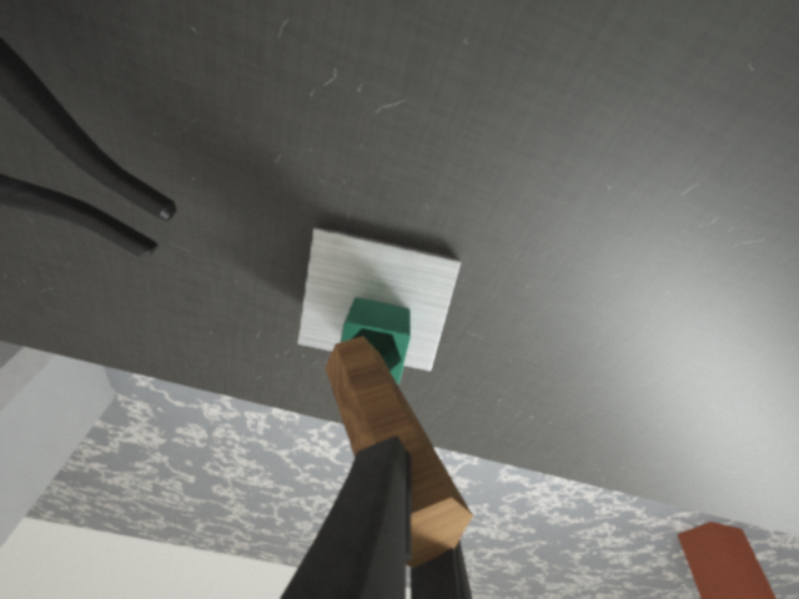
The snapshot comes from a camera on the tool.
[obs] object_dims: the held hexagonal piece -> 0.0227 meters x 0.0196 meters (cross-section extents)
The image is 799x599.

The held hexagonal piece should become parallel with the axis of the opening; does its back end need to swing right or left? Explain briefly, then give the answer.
Tip at (352, 360)
50 mm back along its center line: (391, 446)
If it were straight, that would be at (328, 443)
The difference has a component of 62.5 px right
At about 3.41 px/mm, that's 62.5 / 3.41 = 18.3 mm
Its back end leans asin(18.3 / 50) = 21° that way, so its tip points left
Final answer: left

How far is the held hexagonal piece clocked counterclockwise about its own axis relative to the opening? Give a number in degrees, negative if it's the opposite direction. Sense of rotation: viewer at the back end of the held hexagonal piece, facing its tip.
19

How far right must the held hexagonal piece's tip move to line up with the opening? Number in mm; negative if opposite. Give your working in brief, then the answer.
Tip at (352, 360), opening at (372, 354)
Gap along the axis ≈ 9.8 mm
Pushed straight in, it lands at (355, 349)
Its miss has a component of 17.0 px left
Scale that way ≈ 2.32 px/mm
Offset = 17.0 / 2.32 = 7.3 mm
Final answer: 7.3
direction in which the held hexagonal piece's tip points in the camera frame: [-0.36, -0.40, 0.84]
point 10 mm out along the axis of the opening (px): (370, 365)
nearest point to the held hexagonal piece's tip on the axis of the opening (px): (370, 365)
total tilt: 22 deg
